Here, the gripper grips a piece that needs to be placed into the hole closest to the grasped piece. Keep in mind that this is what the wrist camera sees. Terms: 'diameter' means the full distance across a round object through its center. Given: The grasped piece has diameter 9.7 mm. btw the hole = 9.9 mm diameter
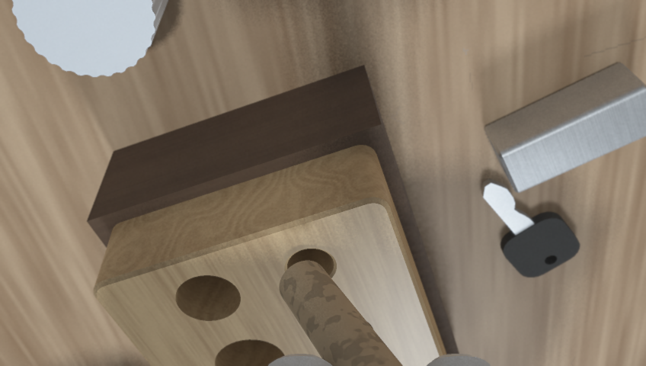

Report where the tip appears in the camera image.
(302, 282)

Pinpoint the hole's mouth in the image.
(310, 267)

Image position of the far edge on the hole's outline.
(311, 284)

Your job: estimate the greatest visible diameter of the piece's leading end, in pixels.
50 px

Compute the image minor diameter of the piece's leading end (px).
39 px

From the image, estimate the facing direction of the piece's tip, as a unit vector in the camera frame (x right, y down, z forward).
[-0.40, -0.37, 0.84]

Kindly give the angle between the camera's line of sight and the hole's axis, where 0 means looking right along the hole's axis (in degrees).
43 degrees

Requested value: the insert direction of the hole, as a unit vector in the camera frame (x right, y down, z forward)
[-0.07, -0.58, 0.81]

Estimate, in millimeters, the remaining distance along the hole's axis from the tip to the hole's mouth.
8.5 mm

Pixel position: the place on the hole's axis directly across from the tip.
(312, 297)

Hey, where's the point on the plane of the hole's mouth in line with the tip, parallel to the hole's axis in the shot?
(300, 253)

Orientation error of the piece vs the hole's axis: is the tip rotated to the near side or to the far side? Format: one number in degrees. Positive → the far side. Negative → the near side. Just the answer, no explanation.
11

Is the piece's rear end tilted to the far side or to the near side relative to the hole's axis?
near side

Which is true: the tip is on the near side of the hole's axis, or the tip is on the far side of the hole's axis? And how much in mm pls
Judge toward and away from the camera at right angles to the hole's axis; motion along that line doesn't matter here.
near side, 4.3 mm

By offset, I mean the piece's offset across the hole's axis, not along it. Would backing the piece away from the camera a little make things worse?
No
